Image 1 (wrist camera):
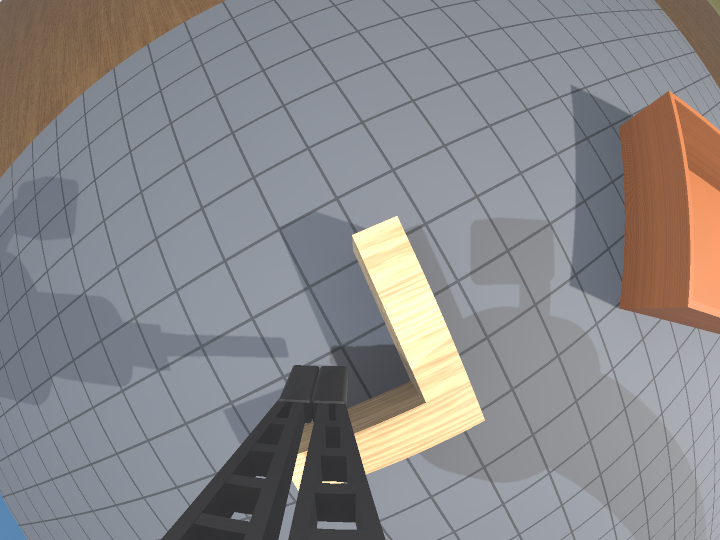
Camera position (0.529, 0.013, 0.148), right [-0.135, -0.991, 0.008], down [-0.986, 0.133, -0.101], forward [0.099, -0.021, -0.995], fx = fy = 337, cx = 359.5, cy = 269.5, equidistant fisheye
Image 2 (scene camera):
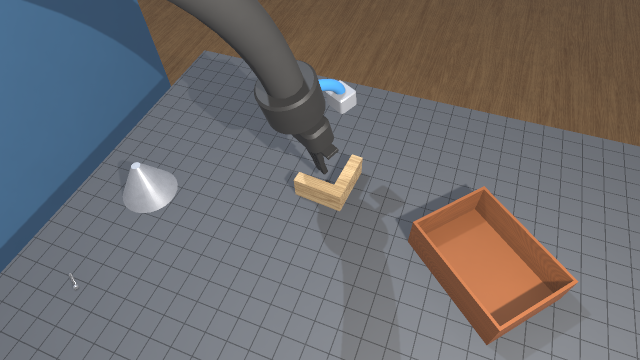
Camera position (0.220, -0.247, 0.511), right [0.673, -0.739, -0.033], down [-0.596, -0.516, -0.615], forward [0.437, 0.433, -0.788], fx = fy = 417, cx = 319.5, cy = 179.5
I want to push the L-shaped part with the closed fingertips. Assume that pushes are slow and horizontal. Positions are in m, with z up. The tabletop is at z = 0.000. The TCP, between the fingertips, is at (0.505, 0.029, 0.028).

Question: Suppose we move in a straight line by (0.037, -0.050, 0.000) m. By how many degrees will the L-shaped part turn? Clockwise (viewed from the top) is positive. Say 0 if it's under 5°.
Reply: 31

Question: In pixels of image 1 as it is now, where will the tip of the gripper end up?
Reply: (442, 257)

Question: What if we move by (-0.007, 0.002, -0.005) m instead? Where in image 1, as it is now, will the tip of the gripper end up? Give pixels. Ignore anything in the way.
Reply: (318, 390)

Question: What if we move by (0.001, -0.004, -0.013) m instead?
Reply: (332, 365)

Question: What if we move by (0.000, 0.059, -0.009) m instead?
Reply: (188, 380)
